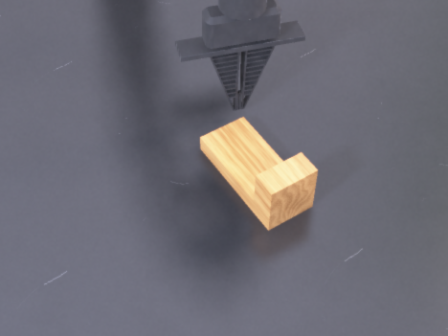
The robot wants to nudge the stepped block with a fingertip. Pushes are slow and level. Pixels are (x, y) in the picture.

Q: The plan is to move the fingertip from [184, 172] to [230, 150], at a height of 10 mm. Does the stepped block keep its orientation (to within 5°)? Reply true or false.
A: false
